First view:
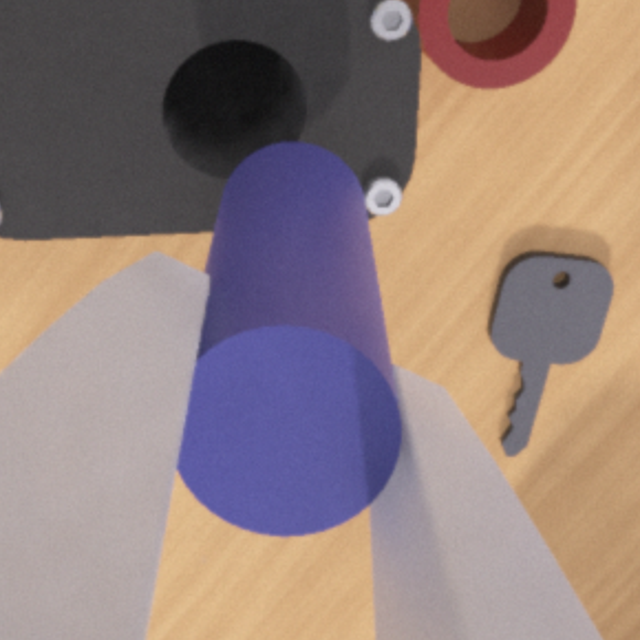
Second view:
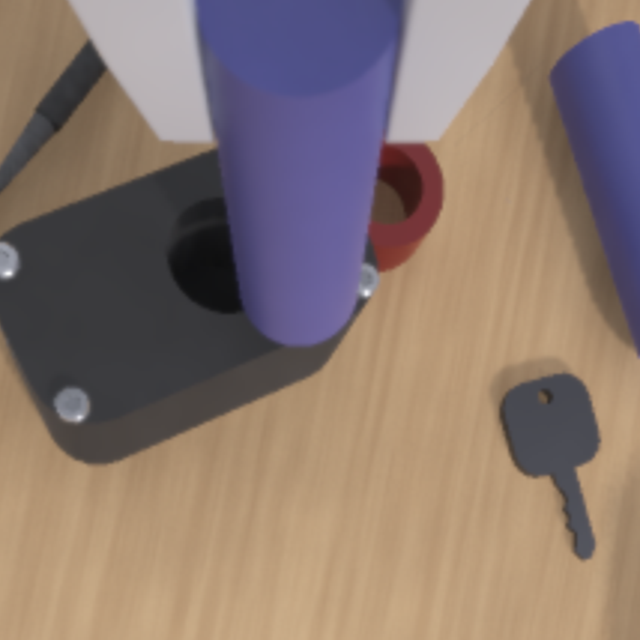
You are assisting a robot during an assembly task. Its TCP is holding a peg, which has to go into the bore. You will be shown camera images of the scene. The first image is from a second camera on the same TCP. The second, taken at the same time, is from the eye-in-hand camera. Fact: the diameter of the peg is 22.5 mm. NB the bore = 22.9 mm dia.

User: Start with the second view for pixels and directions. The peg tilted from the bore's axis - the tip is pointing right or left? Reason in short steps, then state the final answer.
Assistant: Tip at (299, 287)
50 mm back along its center line: (299, 124)
If it were straight, that would be at (368, 132)
The difference has a component of 68.6 px left
At about 7.59 px/mm, that's 68.6 / 7.59 = 9.0 mm
Its rear end leans asin(9.0 / 50) = 10° that way, so its tip points right
Final answer: Right

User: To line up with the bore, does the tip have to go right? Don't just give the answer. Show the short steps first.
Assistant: Tip at (299, 287), bore at (224, 255)
Gap along the axis ≈ 9.1 mm
Pushed straight in, it lands at (290, 306)
Its miss has a component of 78.7 px right
Scale that way ≈ 5.1 px/mm
Offset = 78.7 / 5.1 = 15.4 mm
Final answer: No

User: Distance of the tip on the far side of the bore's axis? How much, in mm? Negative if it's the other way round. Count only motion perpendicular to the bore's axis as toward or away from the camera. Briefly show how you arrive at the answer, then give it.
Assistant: The second view: tip at (299, 287), bore at (224, 255)
The first view: tip at (293, 212), bore at (235, 110)
Let g be the gap along the axis, d the offset away from the second view's camera, and s the offset to the right in the second view
s ≈ 15.4 mm
In the second view it looks -1.4 mm out along the axis: 0.42 g + 0.9 d - 0.09 s = -1.4
In the first view it looks 17.8 mm out along the axis: 0.32 g - 0.43 d + 0.84 s = 17.8
Solving: g = 9.3 mm, d = -4.4 mm
Final answer: -4.4
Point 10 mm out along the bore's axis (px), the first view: (242, 131)
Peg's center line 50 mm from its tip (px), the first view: (288, 340)
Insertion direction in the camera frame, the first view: [-0.13, -0.37, 0.92]
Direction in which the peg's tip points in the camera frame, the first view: [0.03, -0.28, 0.96]
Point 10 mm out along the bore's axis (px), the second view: (230, 231)
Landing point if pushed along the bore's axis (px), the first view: (284, 191)
